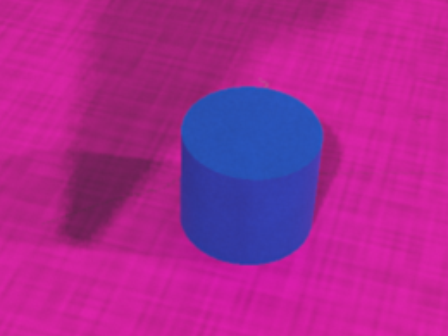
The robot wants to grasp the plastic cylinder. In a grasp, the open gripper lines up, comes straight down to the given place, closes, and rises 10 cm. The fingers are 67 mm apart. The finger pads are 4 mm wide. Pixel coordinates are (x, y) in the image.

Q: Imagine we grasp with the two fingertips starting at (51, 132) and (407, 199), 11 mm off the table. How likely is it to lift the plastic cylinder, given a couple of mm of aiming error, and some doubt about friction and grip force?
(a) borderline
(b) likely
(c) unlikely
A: b
